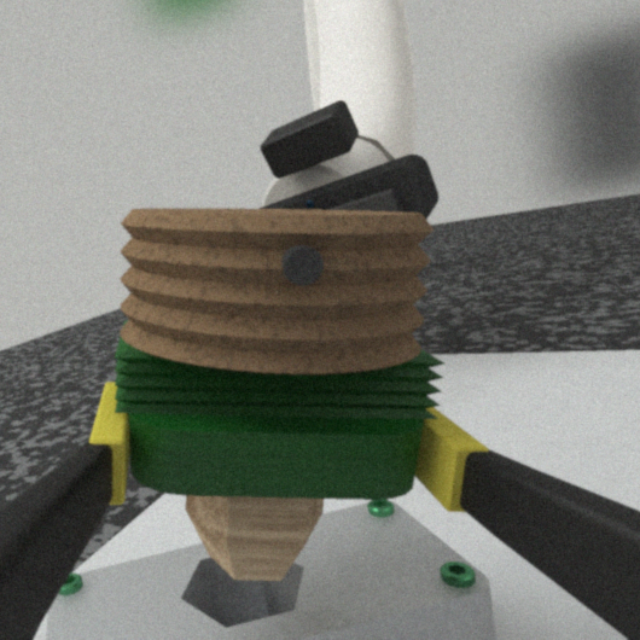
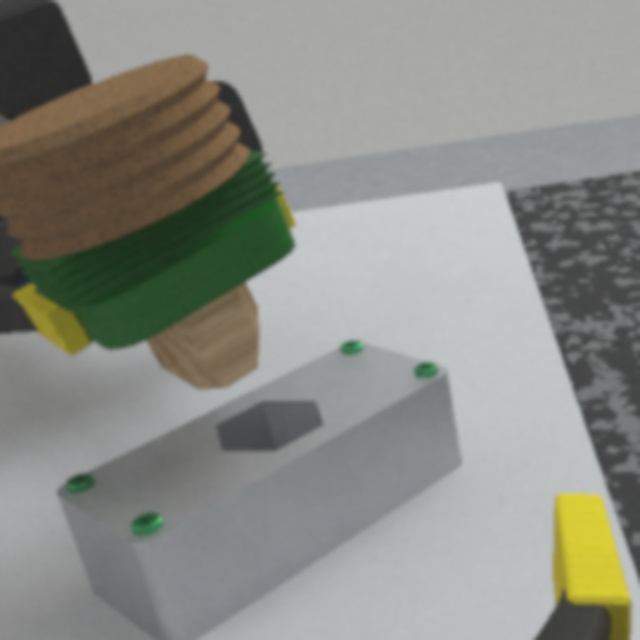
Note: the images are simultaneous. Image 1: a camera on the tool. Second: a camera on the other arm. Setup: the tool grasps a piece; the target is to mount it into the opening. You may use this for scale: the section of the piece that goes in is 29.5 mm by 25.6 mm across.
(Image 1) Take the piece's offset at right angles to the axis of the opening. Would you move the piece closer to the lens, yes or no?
No
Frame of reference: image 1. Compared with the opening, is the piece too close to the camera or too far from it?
Too close
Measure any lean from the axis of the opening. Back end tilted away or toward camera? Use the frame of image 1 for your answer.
toward
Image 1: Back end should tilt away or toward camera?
away
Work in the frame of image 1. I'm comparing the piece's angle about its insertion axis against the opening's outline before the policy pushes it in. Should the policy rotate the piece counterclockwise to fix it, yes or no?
Yes.
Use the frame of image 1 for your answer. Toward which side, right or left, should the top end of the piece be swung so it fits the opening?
left
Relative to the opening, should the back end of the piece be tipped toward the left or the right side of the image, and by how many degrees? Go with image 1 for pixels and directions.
Toward the left side, 12 degrees
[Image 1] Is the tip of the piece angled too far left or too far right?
Too far left
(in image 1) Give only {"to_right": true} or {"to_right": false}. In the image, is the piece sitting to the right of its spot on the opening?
{"to_right": true}
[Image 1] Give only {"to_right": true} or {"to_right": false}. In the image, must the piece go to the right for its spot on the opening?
{"to_right": false}
